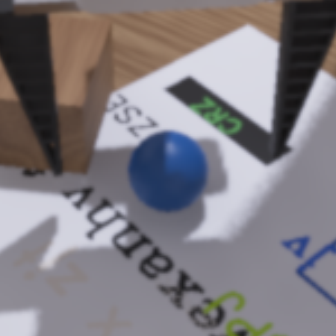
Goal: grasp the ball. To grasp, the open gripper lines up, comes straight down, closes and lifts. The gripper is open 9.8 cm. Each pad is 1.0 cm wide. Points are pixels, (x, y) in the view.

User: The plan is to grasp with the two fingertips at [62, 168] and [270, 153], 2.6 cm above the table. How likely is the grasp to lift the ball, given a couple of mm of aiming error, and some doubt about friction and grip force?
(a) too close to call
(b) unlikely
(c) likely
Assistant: a
